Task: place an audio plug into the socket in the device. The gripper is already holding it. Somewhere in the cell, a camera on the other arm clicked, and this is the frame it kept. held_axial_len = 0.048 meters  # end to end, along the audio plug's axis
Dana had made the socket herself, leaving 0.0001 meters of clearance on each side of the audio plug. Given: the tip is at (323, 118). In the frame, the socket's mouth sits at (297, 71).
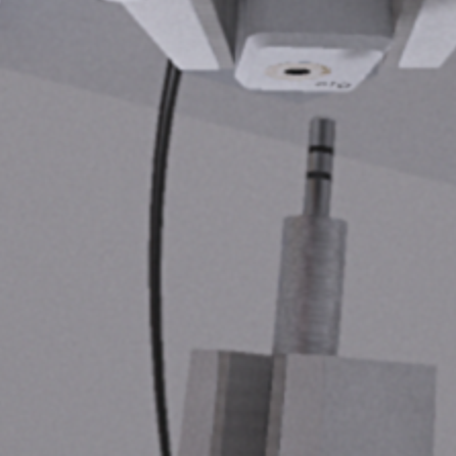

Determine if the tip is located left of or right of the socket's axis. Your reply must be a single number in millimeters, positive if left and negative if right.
-3.4
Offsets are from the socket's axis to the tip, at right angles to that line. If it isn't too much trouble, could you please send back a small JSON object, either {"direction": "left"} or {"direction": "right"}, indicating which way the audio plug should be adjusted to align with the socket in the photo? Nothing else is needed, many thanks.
{"direction": "left"}
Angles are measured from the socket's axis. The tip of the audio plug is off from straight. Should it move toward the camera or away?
toward
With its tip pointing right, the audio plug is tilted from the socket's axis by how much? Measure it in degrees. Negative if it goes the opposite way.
5
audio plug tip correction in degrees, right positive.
-5
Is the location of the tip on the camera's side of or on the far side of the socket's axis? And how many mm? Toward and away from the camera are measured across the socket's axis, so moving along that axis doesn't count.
camera's side, 0.4 mm
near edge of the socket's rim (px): (297, 67)
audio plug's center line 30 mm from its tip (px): (305, 344)
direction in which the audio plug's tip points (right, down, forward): [0.09, -0.95, 0.28]
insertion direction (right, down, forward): [0.00, -0.98, 0.22]
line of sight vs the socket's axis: 75°
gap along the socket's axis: 6.6 mm
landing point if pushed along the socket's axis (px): (322, 70)
